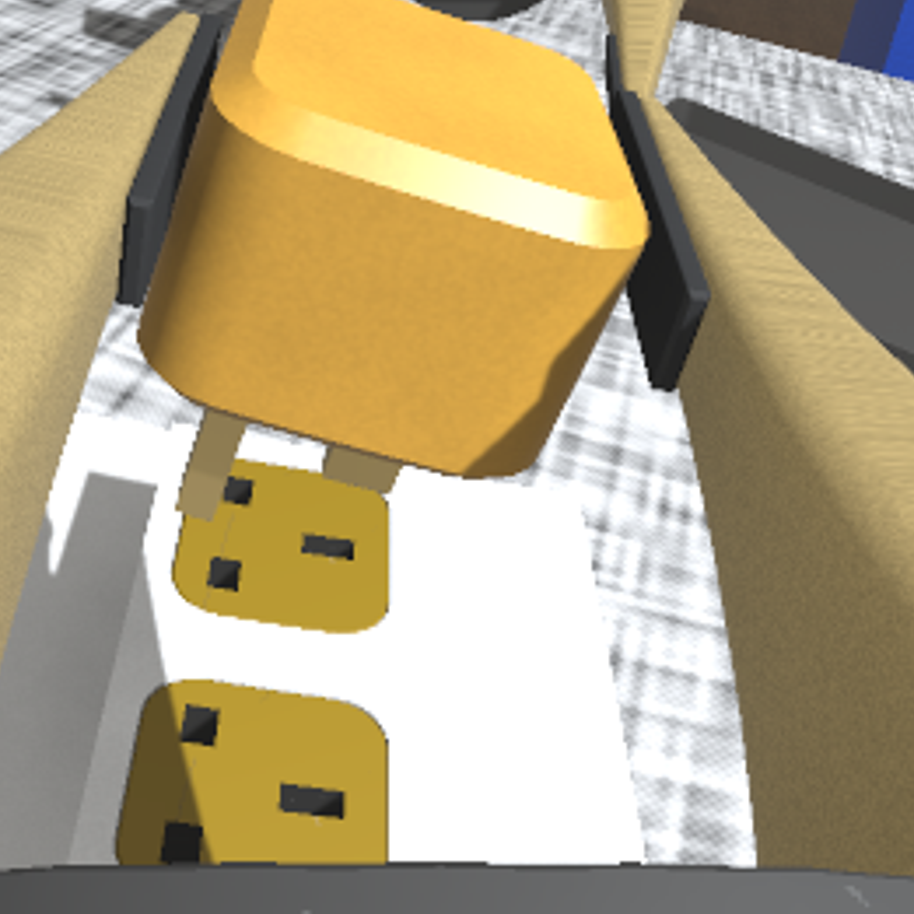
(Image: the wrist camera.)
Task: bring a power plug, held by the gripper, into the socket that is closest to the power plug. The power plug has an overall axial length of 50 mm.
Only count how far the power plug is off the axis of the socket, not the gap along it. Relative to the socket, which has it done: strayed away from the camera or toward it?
away
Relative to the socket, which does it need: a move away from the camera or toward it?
toward
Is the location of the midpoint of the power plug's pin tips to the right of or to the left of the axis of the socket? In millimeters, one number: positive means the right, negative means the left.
-4.5
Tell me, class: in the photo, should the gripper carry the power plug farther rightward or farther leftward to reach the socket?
It should carry it farther rightward.
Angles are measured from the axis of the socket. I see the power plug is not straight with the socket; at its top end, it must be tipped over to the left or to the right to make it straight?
It must be tipped to the left.
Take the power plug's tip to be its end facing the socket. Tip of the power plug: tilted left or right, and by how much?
Left by 8.1°
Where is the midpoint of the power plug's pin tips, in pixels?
(291, 460)
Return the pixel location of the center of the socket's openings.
(258, 793)
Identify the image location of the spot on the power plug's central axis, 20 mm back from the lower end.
(346, 322)
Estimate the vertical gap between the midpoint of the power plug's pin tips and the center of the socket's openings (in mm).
61.7 mm
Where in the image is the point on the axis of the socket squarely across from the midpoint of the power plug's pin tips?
(328, 482)
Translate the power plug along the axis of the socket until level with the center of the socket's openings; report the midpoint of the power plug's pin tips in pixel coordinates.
(230, 773)
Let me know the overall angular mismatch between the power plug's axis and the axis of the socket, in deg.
8.1°
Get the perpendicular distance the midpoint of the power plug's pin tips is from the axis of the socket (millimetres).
5.2 mm
